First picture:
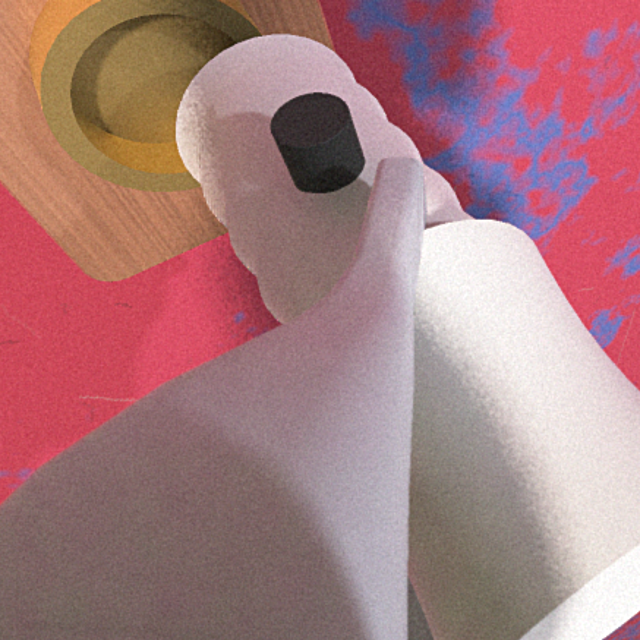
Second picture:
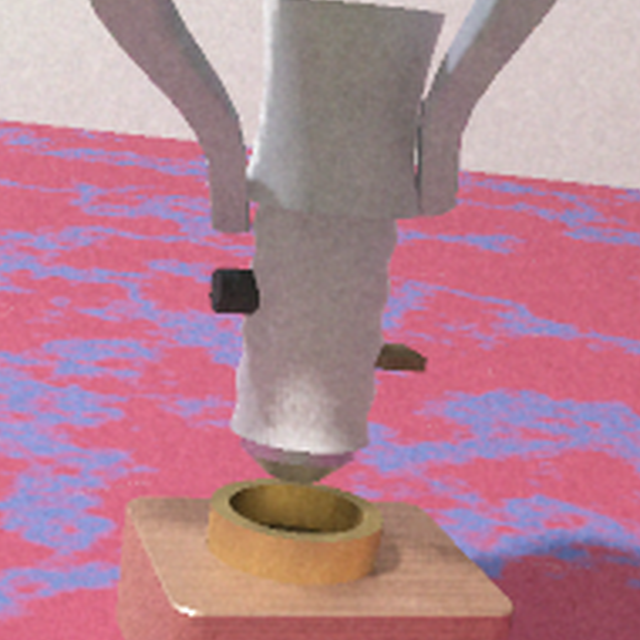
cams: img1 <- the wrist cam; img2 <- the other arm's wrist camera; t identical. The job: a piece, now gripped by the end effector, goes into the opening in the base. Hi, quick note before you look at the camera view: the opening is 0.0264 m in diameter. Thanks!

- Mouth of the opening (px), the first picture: (171, 100)
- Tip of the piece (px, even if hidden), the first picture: (252, 94)
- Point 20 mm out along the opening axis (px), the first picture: (210, 179)
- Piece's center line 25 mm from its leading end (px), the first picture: (321, 191)
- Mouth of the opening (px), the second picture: (297, 508)
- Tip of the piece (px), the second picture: (294, 474)
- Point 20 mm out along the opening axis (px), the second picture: (309, 410)
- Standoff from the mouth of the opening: 3.1 mm
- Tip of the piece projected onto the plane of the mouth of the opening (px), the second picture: (292, 488)
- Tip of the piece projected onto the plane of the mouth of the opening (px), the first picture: (246, 84)
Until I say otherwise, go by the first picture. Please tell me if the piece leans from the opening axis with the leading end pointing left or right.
Left
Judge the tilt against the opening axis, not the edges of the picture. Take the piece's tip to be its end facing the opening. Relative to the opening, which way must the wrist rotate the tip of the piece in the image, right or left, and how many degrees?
Right, 3 degrees
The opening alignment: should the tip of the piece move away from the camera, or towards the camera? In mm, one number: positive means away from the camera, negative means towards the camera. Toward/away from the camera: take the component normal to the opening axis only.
-2.5
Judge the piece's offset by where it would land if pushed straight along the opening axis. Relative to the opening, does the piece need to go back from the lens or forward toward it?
Forward toward the lens, 2.5 mm.
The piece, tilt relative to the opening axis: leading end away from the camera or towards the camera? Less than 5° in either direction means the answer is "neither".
neither
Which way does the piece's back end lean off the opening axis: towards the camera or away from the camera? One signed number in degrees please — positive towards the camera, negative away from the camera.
-1
